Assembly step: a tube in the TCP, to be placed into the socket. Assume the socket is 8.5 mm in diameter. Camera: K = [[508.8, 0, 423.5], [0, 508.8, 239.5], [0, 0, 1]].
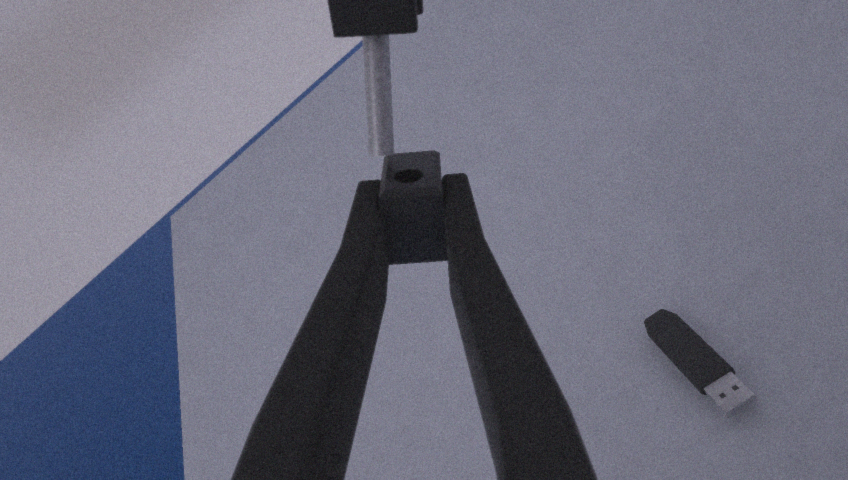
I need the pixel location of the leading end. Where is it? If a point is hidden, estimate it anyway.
[381, 154]
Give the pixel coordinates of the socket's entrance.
[408, 175]
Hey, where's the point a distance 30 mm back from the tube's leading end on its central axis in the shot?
[376, 46]
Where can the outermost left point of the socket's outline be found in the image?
[393, 177]
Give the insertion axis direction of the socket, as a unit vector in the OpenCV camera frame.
[0.08, 0.82, 0.57]
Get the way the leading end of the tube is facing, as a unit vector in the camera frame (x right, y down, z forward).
[0.03, 0.97, 0.23]
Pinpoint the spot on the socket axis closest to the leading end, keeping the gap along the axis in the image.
[407, 166]
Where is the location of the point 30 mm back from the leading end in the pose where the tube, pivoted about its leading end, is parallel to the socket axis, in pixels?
[366, 49]
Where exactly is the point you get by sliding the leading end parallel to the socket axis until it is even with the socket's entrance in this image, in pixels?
[382, 163]
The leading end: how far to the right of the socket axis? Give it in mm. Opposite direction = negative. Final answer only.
-6.9
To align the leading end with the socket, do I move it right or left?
Right
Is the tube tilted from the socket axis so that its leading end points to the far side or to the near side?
Near side
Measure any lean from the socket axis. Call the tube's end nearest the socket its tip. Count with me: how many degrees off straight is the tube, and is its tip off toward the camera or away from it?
21 degrees, toward the camera.
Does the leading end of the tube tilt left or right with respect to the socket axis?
Left
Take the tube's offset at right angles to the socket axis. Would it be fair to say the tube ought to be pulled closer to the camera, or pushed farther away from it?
pulled
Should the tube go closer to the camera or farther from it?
Closer
